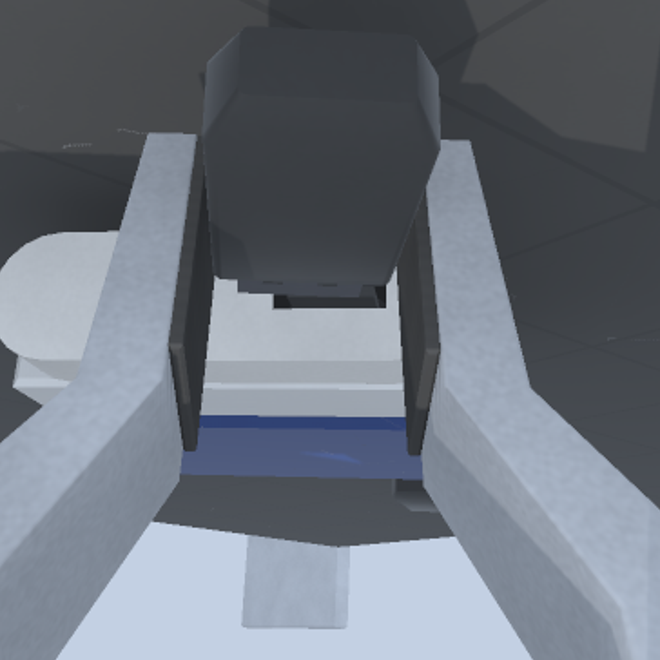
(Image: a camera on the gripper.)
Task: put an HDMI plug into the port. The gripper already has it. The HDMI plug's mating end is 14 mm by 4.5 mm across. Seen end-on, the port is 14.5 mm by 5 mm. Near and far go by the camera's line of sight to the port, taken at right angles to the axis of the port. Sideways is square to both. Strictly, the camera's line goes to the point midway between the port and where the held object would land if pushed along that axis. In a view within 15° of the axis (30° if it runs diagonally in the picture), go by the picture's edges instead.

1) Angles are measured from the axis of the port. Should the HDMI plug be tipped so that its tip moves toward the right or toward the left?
Its tip should move toward the right.
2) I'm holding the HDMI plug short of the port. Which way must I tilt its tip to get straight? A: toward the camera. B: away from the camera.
A
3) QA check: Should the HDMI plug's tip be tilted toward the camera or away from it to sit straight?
The tip should be tilted 5° toward the camera.
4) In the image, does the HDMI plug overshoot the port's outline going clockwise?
No.
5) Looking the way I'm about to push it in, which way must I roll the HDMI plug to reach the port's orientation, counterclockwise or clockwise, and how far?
Clockwise, 2°.
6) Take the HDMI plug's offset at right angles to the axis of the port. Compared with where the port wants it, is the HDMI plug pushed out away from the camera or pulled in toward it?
Pulled in
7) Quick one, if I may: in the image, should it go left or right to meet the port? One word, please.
right
